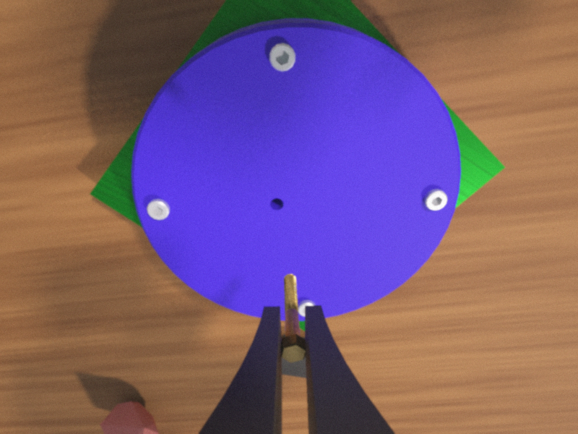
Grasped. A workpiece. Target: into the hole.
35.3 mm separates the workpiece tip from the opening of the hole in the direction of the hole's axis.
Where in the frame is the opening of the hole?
(276, 204)
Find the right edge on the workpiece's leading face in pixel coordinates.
(296, 278)
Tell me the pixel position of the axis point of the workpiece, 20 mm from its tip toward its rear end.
(293, 342)
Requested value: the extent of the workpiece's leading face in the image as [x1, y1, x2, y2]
[283, 273, 296, 283]
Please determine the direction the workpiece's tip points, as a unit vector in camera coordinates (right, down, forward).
[-0.03, -0.49, 0.87]
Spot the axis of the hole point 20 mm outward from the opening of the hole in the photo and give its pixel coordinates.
(275, 239)
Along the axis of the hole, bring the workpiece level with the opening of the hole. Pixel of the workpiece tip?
(288, 207)
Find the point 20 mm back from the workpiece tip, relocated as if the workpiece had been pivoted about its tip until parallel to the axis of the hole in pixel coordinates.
(291, 343)
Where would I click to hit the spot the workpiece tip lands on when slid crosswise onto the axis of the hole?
(275, 274)
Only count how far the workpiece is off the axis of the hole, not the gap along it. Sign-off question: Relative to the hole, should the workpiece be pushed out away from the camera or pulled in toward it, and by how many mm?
In toward the camera, 1.1 mm
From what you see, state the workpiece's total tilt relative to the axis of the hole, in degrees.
1 deg
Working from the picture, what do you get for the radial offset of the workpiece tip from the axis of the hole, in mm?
3.7 mm
